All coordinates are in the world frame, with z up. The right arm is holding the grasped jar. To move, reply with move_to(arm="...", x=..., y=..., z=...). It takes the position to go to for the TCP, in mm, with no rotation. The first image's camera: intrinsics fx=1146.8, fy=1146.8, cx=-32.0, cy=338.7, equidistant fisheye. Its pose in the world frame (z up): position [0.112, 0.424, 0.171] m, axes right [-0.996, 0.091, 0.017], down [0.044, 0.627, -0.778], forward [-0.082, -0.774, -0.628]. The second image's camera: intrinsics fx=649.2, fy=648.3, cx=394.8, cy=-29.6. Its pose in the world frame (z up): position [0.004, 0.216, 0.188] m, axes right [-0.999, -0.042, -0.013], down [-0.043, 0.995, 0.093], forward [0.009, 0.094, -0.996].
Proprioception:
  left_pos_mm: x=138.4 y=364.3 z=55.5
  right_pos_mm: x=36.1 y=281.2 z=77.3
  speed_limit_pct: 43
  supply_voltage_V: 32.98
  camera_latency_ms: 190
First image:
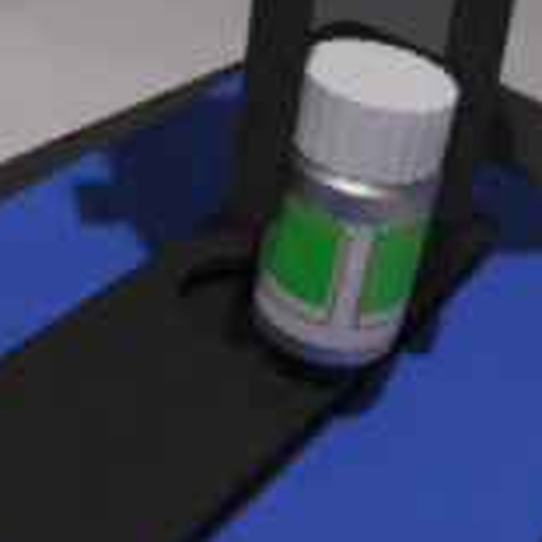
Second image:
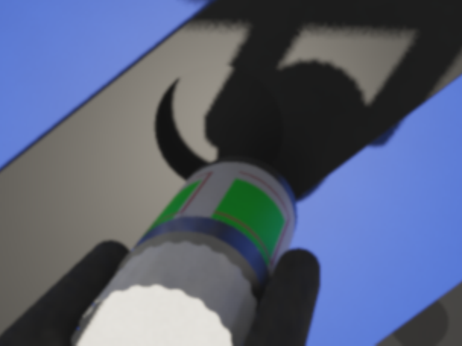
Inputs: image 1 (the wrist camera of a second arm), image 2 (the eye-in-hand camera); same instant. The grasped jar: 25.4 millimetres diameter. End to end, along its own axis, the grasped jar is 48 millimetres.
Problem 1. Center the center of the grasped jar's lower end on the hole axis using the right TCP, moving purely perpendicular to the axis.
move_to(arm="right", x=42.7, y=265.7, z=77.3)
